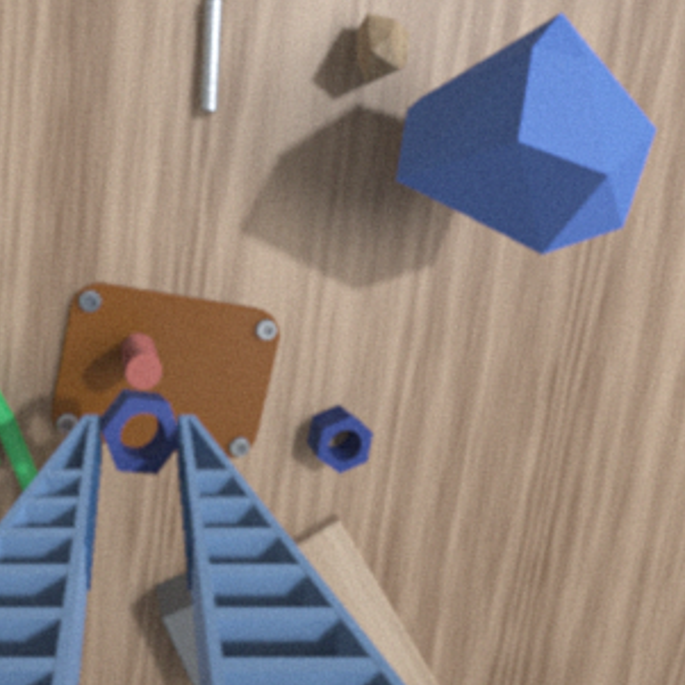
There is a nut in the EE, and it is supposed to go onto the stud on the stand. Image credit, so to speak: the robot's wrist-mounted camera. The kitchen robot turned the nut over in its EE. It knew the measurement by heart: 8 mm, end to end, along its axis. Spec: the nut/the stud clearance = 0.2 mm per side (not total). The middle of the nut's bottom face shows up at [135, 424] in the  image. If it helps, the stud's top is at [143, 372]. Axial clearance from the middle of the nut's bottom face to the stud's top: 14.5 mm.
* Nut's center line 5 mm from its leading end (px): [140, 431]
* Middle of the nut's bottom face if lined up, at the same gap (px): [149, 397]
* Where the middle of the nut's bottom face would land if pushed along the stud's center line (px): [131, 397]
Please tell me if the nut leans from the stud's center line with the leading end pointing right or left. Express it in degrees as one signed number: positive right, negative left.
-8
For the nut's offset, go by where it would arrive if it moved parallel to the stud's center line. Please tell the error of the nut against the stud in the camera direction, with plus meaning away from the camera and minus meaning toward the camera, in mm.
+5.9 mm
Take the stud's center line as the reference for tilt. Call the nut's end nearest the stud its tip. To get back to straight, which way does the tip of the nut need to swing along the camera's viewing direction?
Toward the camera
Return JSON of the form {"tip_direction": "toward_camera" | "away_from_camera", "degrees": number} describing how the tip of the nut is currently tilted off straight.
{"tip_direction": "away_from_camera", "degrees": 10}
